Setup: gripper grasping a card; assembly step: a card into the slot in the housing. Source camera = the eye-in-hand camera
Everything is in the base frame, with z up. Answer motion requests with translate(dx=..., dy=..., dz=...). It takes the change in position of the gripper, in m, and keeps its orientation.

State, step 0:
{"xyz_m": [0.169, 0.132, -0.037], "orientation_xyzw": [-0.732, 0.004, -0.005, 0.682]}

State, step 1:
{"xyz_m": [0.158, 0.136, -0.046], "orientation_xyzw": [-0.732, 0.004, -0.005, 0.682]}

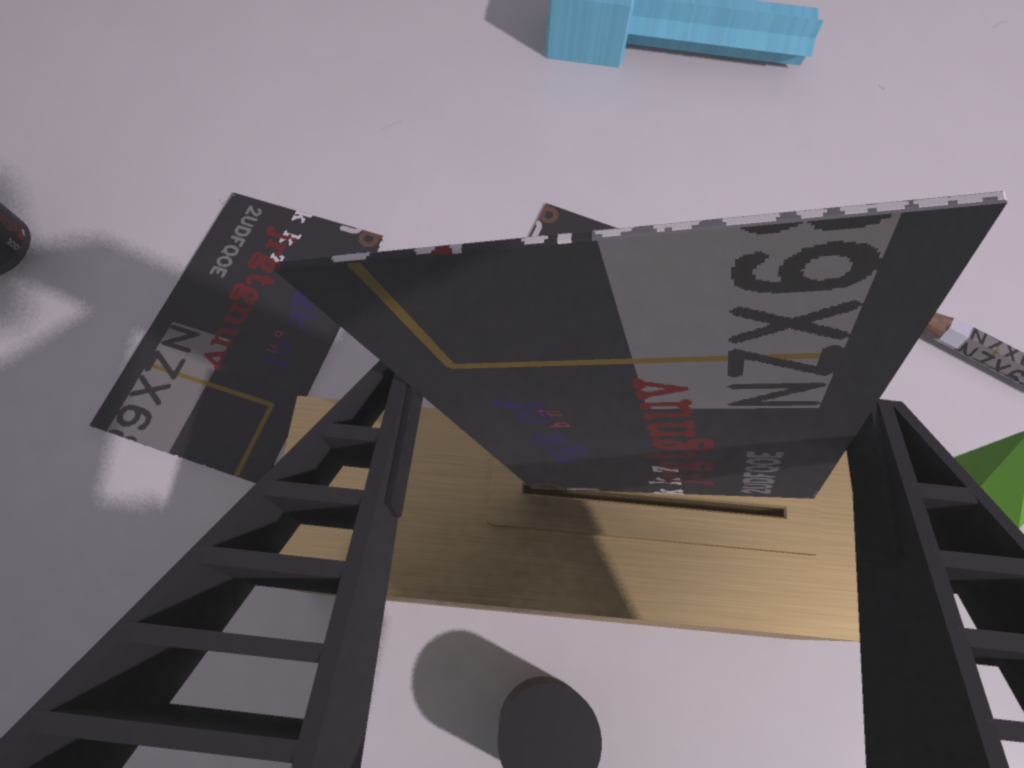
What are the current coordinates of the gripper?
[0.158, 0.136, -0.046]
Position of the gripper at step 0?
[0.169, 0.132, -0.037]
